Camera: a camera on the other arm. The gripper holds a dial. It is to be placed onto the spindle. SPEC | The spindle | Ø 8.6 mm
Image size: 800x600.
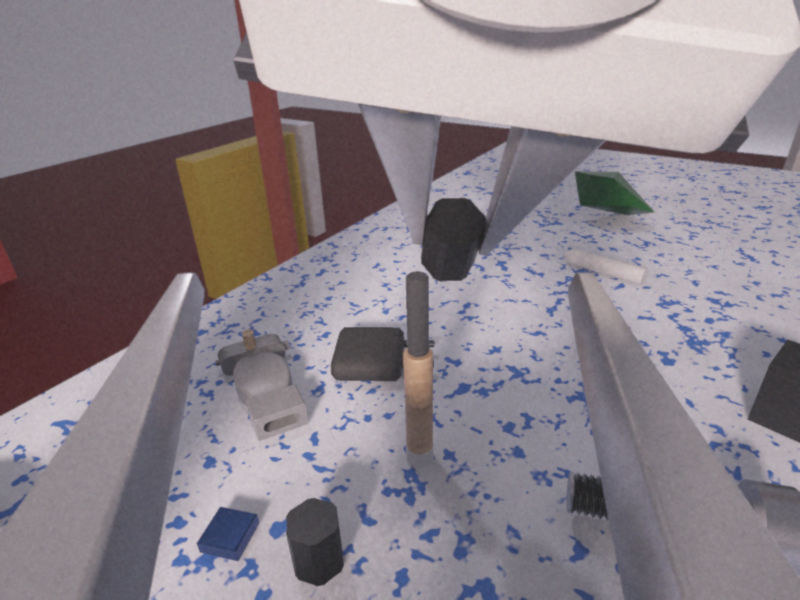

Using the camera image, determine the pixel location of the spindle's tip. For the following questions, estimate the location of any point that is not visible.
(417, 275)
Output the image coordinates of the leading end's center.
(447, 260)
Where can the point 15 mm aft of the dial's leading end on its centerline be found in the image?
(452, 235)
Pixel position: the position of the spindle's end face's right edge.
(426, 275)
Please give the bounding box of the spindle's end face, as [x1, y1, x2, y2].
[407, 271, 426, 279]
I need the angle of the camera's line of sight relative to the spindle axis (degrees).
62
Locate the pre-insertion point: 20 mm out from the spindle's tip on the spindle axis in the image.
(416, 224)
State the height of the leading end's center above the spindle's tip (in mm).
6.2
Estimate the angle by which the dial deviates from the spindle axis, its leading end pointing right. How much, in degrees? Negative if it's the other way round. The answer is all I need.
-5
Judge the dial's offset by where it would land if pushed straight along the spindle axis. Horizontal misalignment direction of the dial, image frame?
right
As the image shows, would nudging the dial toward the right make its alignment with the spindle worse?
Yes
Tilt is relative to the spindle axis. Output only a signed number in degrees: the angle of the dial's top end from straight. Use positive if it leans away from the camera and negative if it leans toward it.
-32
